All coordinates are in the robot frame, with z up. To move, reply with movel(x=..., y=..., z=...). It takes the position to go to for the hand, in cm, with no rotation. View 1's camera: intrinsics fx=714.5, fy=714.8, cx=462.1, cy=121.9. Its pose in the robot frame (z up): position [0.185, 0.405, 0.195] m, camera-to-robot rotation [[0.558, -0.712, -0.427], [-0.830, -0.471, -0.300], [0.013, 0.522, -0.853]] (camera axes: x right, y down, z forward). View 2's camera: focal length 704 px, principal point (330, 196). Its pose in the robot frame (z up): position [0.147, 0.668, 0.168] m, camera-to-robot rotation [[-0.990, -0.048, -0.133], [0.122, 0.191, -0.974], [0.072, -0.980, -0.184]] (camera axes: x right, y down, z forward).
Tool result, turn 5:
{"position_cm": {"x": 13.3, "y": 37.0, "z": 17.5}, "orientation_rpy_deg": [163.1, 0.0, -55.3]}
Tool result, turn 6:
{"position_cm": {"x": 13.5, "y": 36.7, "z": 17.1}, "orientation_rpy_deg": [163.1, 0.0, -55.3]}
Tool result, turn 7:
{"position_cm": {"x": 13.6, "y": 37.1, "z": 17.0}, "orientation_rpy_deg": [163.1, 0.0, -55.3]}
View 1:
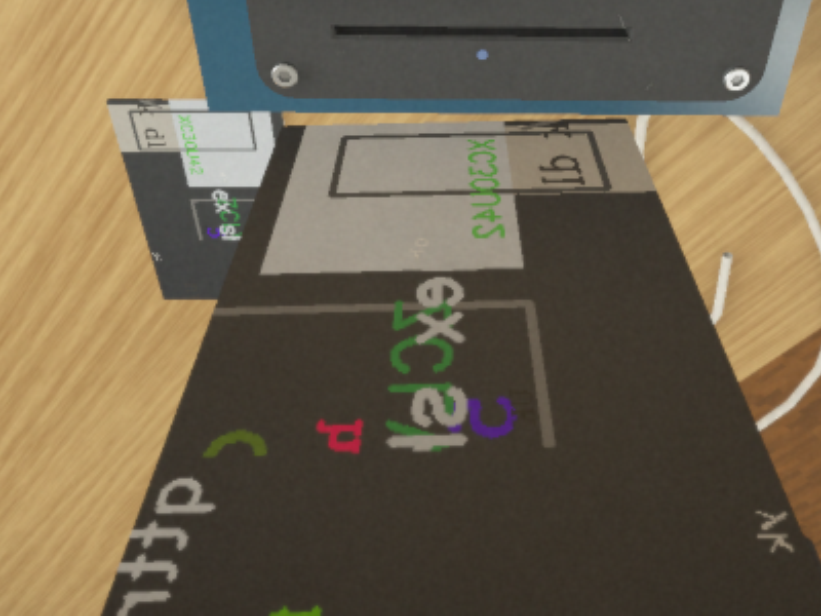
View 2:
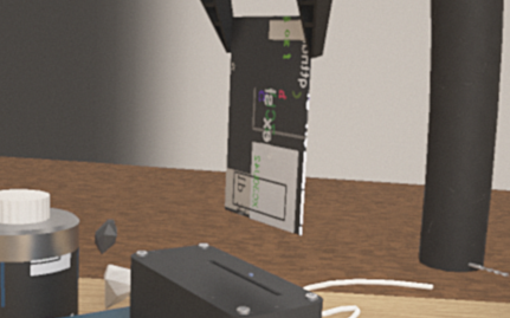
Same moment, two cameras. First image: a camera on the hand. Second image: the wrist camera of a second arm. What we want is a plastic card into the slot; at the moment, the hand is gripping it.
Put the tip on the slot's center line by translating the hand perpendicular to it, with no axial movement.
movel(x=14.2, y=36.9, z=17.0)
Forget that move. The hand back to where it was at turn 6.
movel(x=13.5, y=36.7, z=17.1)
